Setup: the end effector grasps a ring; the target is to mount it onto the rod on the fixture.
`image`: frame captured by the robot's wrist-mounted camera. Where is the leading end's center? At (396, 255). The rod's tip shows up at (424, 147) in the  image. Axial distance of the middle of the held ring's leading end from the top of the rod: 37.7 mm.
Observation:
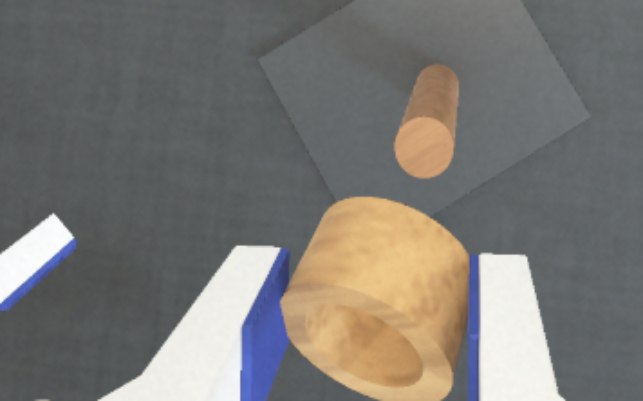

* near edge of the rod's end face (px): (430, 117)
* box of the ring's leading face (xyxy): [322, 196, 477, 309]
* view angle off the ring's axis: 61.4°
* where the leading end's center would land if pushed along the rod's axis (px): (414, 179)
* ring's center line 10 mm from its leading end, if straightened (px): (390, 283)
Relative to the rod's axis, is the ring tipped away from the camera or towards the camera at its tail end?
away
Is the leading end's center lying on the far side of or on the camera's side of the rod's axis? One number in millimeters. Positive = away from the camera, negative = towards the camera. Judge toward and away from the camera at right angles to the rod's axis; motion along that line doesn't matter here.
9.0
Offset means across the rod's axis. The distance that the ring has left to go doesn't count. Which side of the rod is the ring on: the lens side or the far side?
the far side
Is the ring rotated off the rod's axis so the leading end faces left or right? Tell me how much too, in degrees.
8.0° right
